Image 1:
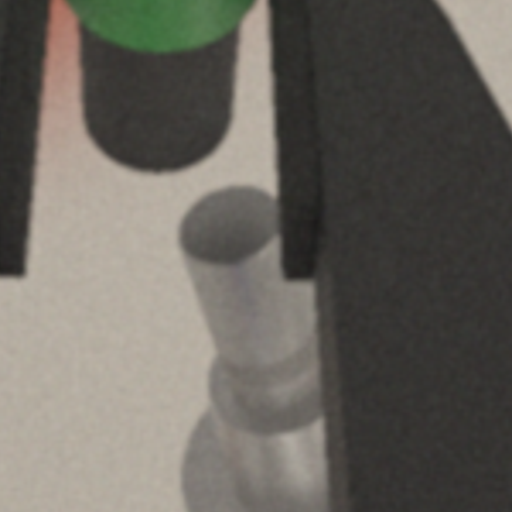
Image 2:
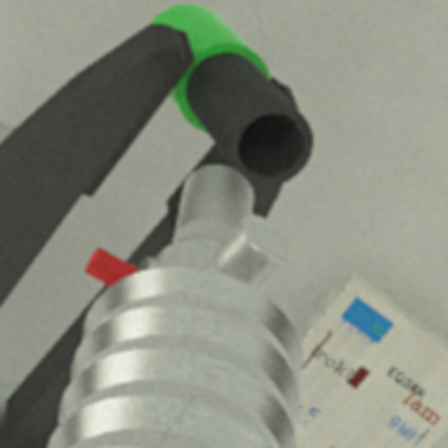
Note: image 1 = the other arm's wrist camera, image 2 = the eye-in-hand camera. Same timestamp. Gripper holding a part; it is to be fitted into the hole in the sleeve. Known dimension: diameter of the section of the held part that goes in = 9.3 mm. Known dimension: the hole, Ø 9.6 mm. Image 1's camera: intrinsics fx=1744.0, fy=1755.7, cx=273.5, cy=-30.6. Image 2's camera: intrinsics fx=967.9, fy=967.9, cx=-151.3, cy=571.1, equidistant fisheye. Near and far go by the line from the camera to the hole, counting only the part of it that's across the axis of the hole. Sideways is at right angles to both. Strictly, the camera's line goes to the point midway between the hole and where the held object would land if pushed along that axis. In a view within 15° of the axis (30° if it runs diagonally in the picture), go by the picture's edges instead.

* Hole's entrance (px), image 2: [271, 146]
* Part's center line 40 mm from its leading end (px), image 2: [182, 410]
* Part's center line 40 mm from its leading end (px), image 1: [325, 507]
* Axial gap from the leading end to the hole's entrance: 5.4 mm
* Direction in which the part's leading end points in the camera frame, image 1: [-0.21, -0.77, -0.60]
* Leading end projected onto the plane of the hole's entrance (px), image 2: [206, 174]
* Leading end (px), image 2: [218, 192]
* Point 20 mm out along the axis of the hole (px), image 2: [327, 218]
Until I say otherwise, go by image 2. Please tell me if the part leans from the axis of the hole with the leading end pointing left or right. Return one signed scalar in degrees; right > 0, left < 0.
22
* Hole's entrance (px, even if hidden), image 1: [157, 106]
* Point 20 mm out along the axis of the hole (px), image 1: [155, 219]
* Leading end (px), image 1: [230, 224]
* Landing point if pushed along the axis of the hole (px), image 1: [233, 192]
